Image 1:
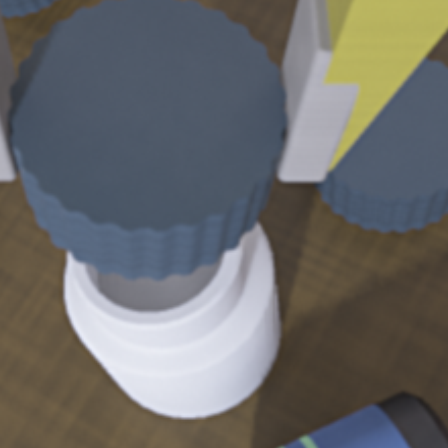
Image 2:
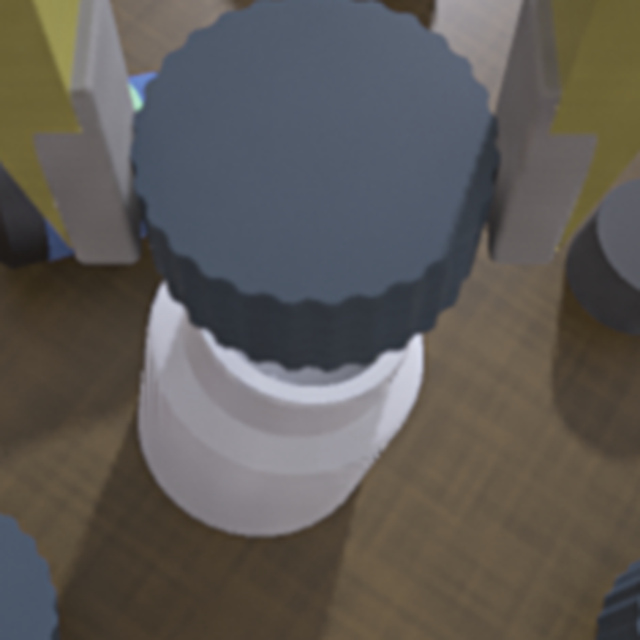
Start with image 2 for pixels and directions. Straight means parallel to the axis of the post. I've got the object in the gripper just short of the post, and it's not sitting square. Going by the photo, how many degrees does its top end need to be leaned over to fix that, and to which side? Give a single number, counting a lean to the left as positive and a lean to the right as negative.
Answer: -10.2°
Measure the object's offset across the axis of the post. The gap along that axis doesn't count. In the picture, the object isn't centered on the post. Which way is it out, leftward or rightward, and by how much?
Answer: Leftward, 2.7 mm
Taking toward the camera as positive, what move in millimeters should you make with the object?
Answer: -3.5 mm
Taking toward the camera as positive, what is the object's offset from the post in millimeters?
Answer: 3.5 mm
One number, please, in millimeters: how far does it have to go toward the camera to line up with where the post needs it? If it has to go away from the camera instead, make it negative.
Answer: -3.5 mm
